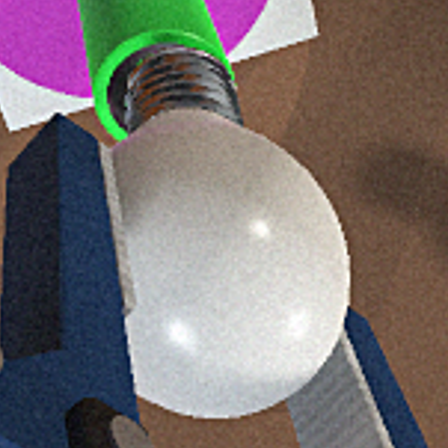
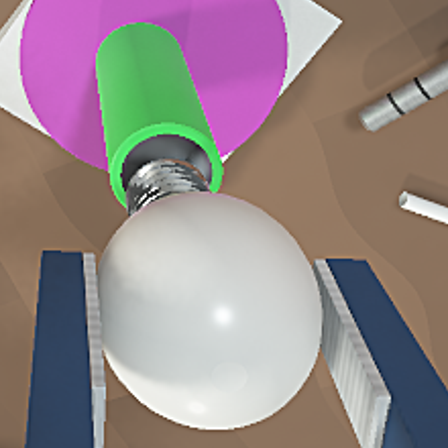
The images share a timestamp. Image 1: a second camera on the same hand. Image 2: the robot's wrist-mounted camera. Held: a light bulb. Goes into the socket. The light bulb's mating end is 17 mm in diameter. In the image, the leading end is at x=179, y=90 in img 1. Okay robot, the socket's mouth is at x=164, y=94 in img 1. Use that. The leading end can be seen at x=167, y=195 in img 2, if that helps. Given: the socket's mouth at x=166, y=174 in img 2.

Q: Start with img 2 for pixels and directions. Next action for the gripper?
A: Tilt the light bulb's rear end 3° to the left and 5° further from the camera, pivoting on its leading end. Shift the light bulb 0.8 mm to the right and 2.9 mm nearer to the camera. Then slide it straight in.
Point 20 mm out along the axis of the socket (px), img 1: x=184, y=166
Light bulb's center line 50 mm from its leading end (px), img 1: x=210, y=338
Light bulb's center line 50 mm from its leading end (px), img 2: x=221, y=354
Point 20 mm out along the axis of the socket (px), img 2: x=180, y=233
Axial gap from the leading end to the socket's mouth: 2.9 mm
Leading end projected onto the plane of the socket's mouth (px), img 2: x=165, y=187
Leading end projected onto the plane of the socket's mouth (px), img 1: x=177, y=81
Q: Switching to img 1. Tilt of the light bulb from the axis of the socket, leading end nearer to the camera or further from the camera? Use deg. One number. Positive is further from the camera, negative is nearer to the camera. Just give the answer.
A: -3
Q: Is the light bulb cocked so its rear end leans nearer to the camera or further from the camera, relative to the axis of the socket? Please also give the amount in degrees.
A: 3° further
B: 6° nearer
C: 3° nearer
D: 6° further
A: A
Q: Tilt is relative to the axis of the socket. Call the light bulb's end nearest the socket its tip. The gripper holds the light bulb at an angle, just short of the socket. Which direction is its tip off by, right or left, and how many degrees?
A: Right, 6 degrees
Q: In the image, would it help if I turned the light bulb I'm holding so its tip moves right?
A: No
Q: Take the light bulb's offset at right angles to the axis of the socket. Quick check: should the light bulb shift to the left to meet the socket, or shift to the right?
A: It should shift to the left.
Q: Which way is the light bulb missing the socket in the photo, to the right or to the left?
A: It's missing it to the right.
